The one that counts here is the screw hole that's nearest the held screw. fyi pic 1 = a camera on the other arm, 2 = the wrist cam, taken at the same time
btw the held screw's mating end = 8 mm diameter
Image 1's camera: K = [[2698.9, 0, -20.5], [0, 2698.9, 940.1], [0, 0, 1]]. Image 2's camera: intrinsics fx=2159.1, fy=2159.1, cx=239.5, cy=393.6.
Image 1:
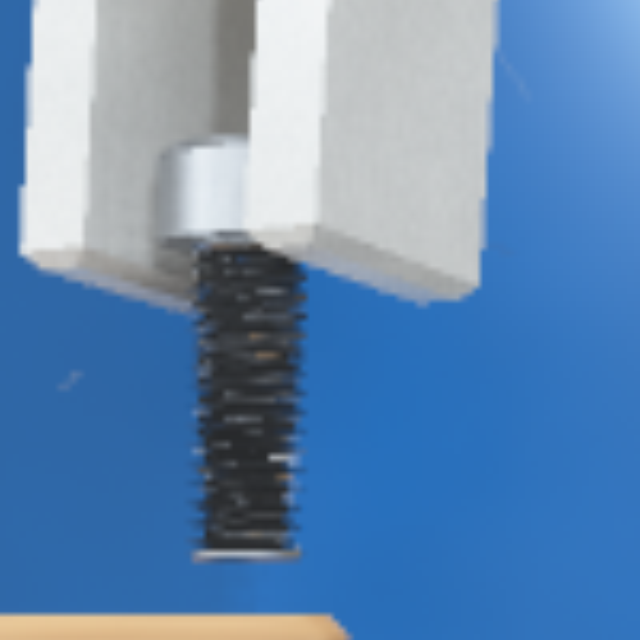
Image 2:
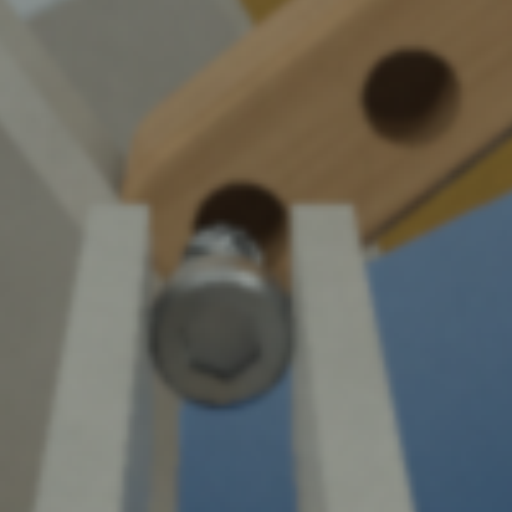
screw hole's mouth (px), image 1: (197, 613)
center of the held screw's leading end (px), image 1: (245, 559)
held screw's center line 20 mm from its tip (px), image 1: (249, 254)
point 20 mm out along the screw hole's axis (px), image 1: (200, 308)
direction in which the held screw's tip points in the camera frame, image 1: [0.00, 0.99, 0.13]
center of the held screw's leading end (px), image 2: (221, 266)
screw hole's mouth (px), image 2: (241, 229)
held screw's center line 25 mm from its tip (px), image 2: (221, 336)
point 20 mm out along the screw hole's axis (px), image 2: (244, 279)
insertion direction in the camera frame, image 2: [-0.01, -0.29, 0.96]
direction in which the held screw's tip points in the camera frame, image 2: [-0.01, -0.29, 0.96]
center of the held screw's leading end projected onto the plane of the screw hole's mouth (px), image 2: (221, 257)
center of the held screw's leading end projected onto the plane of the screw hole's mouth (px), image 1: (245, 613)

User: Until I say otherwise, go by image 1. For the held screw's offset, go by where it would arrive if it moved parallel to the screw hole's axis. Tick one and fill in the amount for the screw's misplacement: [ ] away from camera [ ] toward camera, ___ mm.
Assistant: Away from camera, 1.3 mm

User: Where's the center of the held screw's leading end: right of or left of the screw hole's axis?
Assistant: right

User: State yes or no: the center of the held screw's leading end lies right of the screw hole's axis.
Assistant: yes

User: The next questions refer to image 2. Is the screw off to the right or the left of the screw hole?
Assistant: It's off to the left.

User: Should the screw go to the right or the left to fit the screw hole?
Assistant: It should go to the right.
